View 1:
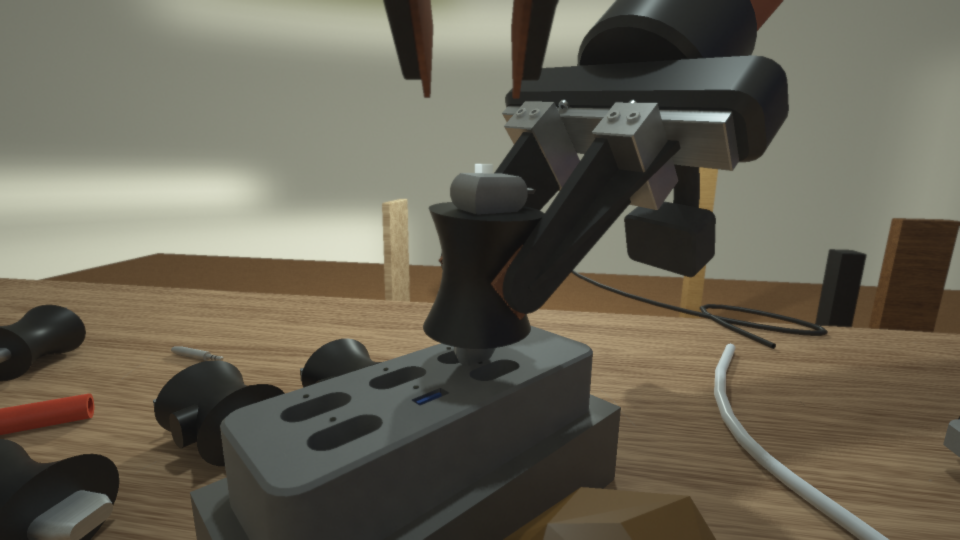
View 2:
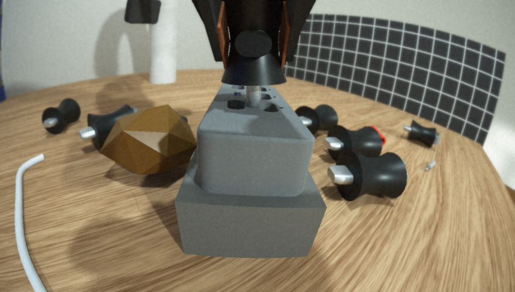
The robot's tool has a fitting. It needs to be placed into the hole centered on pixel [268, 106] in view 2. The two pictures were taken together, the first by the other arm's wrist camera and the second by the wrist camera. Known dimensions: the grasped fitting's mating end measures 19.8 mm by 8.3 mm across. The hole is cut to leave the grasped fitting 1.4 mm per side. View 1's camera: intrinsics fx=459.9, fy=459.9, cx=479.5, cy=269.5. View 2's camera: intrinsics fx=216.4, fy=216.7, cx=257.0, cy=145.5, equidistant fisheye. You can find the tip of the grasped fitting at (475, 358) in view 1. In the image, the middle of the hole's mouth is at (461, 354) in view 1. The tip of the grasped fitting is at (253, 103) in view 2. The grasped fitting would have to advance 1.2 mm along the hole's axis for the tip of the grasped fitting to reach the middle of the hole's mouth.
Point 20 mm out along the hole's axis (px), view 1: (461, 307)
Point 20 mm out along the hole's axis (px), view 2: (272, 73)
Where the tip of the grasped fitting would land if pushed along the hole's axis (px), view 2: (253, 105)

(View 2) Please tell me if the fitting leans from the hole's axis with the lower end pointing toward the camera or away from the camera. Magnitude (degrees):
Away, 1°

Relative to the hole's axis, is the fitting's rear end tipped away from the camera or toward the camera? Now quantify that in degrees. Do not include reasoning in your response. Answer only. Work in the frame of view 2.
Toward, 1°

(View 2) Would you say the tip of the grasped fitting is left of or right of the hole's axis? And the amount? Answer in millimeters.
Left, 9 mm
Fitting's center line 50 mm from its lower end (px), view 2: (254, 18)
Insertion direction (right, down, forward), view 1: [-0.01, 0.97, 0.22]
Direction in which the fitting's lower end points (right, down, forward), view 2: [-0.01, 0.90, 0.43]

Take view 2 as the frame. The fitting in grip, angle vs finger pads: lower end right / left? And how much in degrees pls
0°
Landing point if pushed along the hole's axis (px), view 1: (475, 361)
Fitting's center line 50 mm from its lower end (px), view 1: (485, 235)
